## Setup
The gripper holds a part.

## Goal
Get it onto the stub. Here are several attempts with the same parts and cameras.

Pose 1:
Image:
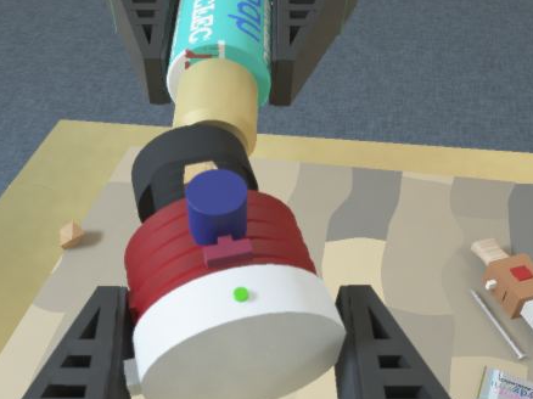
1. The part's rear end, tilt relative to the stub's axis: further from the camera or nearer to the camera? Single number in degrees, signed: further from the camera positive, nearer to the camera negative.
-3.9

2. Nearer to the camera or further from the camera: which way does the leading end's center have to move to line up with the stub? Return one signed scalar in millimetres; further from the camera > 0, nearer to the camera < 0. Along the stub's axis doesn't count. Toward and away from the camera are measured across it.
-0.7
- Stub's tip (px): [213, 145]
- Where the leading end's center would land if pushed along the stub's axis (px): [192, 145]

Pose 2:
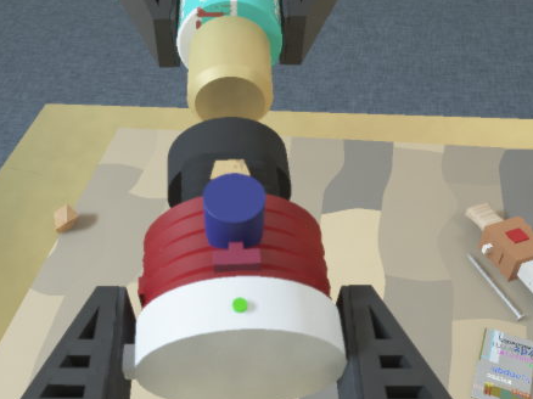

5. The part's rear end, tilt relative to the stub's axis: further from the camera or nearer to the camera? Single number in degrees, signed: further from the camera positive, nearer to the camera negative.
0.0

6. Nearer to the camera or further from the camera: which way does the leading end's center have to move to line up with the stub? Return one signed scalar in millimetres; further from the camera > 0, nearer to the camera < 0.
-4.3
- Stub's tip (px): [229, 104]
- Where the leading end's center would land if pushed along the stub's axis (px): [226, 116]

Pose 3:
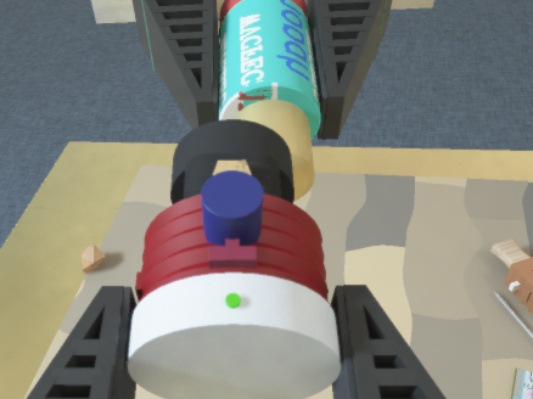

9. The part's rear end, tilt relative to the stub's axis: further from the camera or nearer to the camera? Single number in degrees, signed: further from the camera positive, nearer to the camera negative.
0.0

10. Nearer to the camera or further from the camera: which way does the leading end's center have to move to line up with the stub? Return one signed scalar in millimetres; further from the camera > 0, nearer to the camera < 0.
+10.7
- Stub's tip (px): [273, 185]
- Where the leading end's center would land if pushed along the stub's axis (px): [232, 158]

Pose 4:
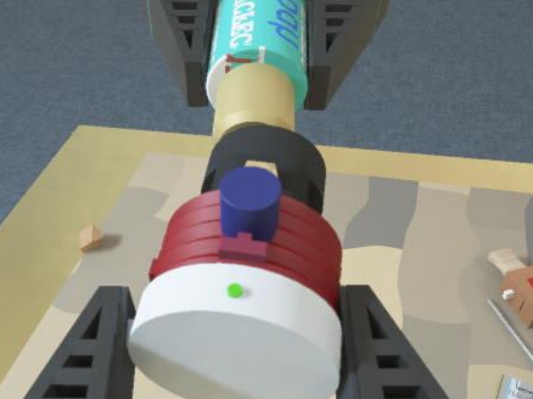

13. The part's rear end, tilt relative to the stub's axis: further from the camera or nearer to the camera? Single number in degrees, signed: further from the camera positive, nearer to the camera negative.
-2.7

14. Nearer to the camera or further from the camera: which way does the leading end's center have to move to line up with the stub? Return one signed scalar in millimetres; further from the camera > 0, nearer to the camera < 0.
+2.7
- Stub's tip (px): [252, 147]
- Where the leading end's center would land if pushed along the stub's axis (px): [268, 140]

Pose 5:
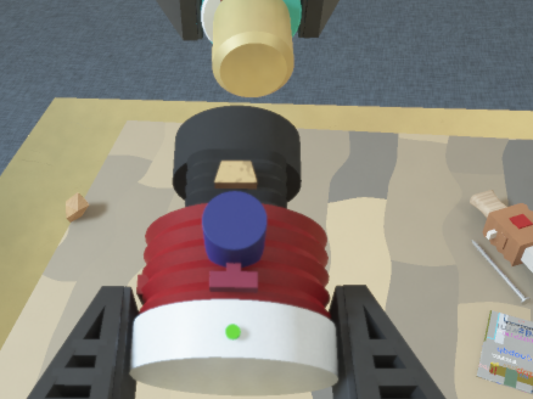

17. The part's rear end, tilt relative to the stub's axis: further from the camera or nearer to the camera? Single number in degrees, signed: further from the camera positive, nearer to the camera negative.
+10.5

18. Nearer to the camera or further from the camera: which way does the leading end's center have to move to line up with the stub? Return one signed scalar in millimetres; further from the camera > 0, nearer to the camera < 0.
+3.3
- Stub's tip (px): [253, 71]
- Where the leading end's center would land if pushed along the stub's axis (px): [236, 61]

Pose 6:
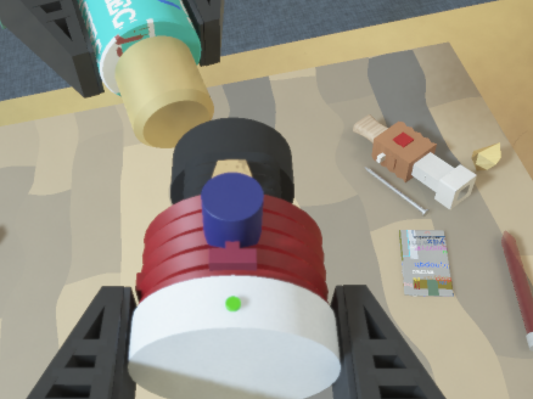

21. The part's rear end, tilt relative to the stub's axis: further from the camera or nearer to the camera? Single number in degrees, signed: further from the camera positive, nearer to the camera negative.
-11.1
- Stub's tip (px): [176, 125]
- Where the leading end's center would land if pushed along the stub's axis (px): [211, 112]

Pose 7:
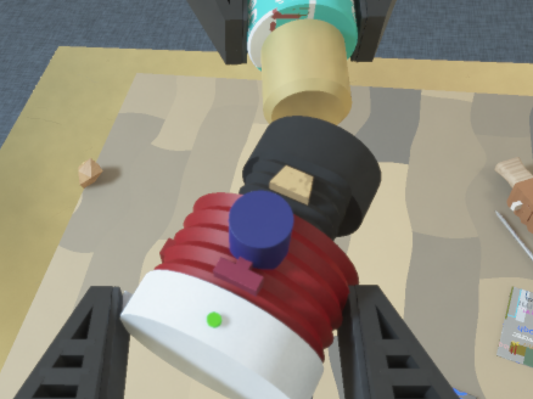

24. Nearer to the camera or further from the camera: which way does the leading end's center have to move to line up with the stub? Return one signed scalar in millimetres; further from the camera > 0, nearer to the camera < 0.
+2.6
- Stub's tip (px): [307, 114]
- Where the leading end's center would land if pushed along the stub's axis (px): [316, 106]
